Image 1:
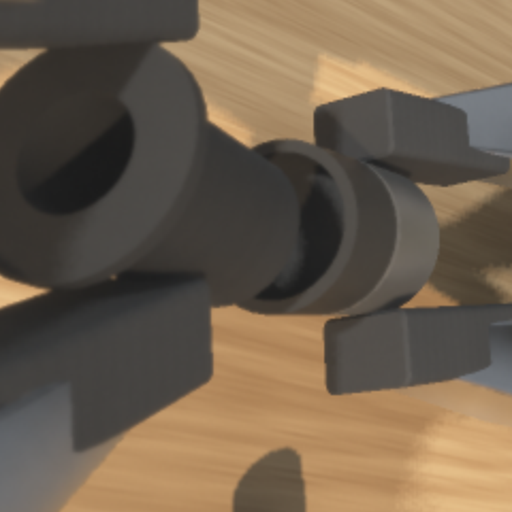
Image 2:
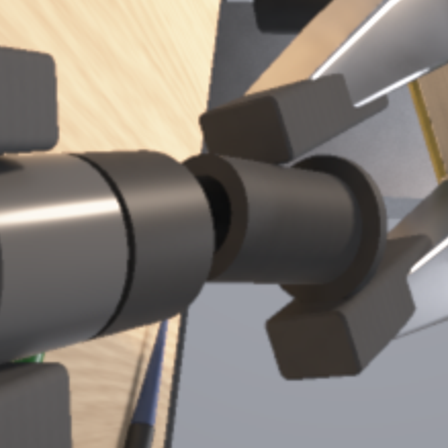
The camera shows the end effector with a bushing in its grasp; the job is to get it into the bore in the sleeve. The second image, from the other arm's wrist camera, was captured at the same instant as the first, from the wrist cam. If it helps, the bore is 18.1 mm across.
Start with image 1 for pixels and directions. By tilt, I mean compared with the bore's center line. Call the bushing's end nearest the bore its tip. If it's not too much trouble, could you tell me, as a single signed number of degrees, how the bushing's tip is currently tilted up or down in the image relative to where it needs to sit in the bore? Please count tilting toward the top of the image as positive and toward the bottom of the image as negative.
-9°

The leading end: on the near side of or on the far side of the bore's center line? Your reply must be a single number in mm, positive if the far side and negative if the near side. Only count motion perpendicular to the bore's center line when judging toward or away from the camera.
0.1

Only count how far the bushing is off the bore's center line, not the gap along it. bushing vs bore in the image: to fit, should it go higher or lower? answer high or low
high

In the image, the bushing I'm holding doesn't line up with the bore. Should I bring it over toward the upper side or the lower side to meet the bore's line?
upper
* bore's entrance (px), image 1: x=277, y=224
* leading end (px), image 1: x=227, y=229
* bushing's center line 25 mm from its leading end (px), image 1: x=100, y=163
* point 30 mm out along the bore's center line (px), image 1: x=127, y=198
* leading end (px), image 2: x=199, y=217
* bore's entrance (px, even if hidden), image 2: x=146, y=235
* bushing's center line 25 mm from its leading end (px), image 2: x=311, y=227
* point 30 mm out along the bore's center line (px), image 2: x=285, y=215
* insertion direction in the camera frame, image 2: [-0.52, -0.03, -0.85]
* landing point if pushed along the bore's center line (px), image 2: x=143, y=224
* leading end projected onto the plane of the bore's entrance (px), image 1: x=273, y=236

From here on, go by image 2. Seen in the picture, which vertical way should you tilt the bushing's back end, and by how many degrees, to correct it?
Up, 9°

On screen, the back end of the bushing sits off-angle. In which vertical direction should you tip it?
Up

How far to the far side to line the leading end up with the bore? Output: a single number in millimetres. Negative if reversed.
-0.4

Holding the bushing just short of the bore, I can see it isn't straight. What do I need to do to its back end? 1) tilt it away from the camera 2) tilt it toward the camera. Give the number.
1

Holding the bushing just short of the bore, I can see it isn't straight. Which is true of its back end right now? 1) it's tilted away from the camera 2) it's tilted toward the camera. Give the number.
2
